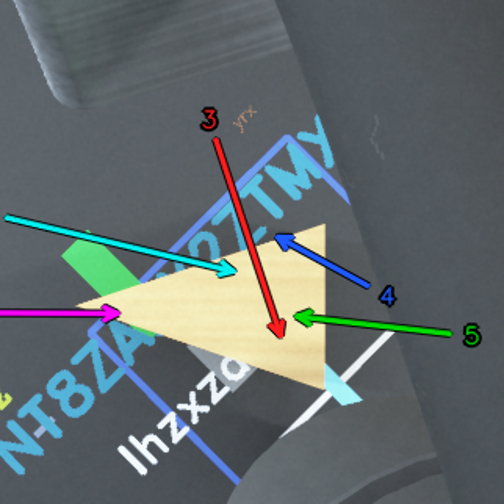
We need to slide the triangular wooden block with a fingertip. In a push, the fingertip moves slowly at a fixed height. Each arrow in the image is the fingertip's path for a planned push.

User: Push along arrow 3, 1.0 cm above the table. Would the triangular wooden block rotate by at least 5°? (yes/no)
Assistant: yes
